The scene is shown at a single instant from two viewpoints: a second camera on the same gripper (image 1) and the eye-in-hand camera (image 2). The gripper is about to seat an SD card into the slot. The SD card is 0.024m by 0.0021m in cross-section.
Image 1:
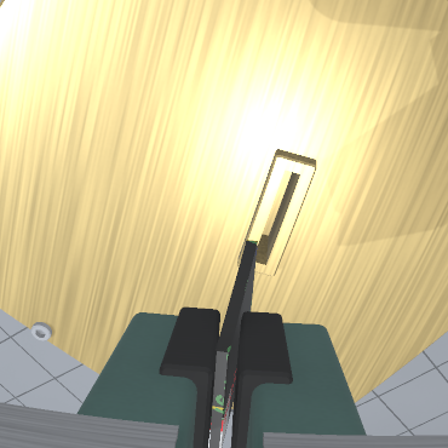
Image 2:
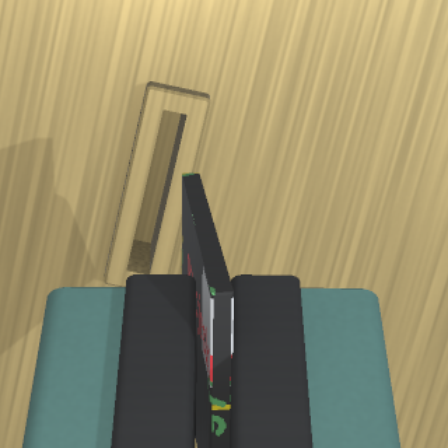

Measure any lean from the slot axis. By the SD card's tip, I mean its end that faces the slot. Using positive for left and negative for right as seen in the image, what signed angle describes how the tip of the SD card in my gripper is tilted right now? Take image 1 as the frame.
-4°
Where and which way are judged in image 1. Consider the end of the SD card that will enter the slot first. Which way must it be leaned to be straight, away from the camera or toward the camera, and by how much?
Toward the camera, 2°
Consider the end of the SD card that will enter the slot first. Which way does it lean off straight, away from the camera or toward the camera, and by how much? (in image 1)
Away from the camera, 2°
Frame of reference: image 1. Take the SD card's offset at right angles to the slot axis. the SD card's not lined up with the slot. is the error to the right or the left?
to the left
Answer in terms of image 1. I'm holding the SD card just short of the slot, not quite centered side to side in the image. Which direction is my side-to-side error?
Leftward.
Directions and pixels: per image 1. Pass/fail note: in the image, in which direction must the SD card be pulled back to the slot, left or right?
Right
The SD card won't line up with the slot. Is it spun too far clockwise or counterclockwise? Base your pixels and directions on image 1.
It's spun 13° too far counterclockwise.
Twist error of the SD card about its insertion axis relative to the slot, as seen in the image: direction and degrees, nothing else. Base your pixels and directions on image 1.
counterclockwise 13°
